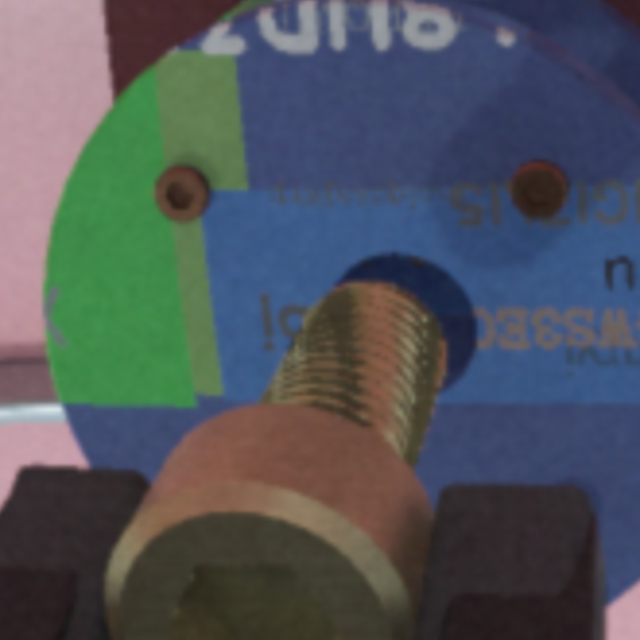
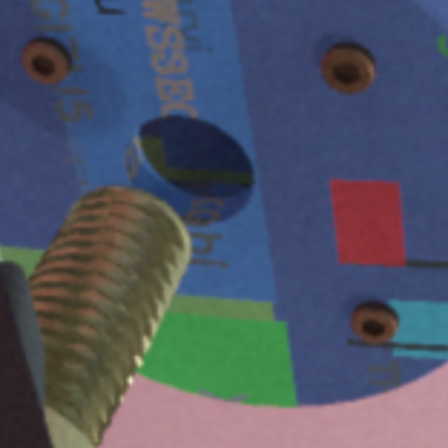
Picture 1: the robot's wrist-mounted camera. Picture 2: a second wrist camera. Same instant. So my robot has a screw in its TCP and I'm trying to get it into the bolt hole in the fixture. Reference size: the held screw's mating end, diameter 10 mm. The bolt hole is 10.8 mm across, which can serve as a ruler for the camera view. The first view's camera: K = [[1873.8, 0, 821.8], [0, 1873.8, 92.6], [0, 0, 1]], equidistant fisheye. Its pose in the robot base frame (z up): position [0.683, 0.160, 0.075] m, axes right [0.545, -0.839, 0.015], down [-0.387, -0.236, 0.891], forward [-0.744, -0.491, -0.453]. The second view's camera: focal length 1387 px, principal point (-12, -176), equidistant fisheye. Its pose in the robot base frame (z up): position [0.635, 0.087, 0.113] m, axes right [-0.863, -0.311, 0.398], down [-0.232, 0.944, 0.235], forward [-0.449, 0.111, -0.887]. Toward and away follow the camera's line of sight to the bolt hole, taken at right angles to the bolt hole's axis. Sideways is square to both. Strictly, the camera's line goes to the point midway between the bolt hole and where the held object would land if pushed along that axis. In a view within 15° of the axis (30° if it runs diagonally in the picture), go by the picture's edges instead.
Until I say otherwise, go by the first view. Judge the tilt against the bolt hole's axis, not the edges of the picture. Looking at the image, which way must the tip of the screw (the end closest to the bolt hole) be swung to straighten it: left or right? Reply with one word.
right
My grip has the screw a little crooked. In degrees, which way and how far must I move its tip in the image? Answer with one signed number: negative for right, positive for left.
-3°
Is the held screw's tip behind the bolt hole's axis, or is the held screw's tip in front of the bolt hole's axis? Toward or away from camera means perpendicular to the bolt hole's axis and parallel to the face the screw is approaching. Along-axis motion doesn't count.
In front
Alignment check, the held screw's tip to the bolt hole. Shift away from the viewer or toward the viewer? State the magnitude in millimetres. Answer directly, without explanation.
1.7 mm away
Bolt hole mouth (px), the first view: (401, 327)
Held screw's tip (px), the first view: (373, 349)
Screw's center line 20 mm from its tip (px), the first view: (313, 492)
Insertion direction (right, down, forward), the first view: [0.00, -0.25, 0.97]
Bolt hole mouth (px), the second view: (189, 170)
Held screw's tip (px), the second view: (131, 235)
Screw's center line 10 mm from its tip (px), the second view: (84, 318)
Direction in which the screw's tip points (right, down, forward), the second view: [0.40, -0.35, 0.84]
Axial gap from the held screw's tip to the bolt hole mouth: 8.6 mm
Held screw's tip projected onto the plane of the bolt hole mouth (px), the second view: (166, 167)
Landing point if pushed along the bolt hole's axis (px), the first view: (401, 302)
